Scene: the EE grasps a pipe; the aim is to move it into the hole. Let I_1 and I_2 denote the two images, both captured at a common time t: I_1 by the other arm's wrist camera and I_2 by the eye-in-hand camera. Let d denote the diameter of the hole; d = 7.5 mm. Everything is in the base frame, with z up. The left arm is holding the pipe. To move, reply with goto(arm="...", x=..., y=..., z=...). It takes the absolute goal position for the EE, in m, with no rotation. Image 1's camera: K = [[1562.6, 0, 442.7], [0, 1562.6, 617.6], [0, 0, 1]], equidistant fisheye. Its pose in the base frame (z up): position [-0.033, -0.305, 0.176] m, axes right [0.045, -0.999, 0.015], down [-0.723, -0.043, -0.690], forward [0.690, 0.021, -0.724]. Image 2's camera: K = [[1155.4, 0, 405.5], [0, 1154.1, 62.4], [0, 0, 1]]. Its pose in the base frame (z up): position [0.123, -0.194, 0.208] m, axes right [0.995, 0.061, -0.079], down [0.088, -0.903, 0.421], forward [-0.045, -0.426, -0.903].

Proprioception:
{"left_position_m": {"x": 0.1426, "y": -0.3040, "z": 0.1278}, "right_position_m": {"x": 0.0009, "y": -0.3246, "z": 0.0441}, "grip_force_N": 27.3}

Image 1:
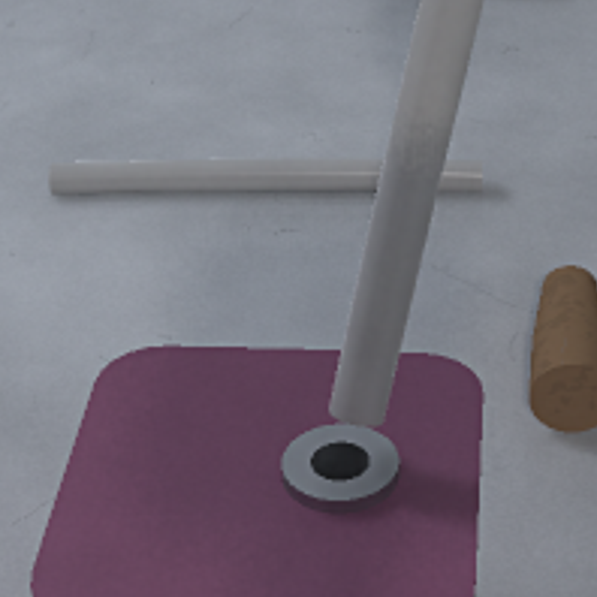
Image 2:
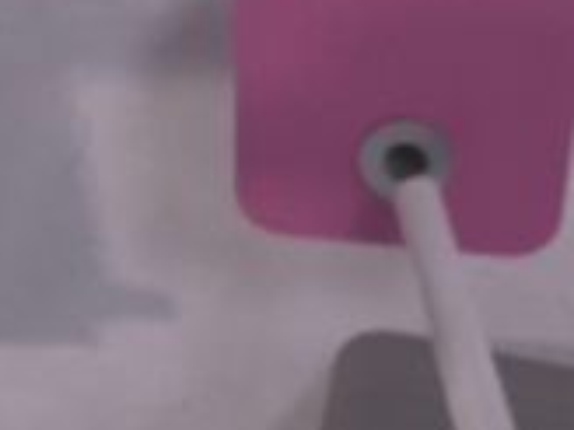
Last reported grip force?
27.3 N
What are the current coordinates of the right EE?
{"x": 0.0009, "y": -0.3246, "z": 0.0441}
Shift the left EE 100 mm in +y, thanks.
goto(arm="left", x=0.1426, y=-0.2040, z=0.1278)
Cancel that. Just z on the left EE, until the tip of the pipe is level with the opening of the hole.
goto(arm="left", x=0.1426, y=-0.3040, z=0.1219)
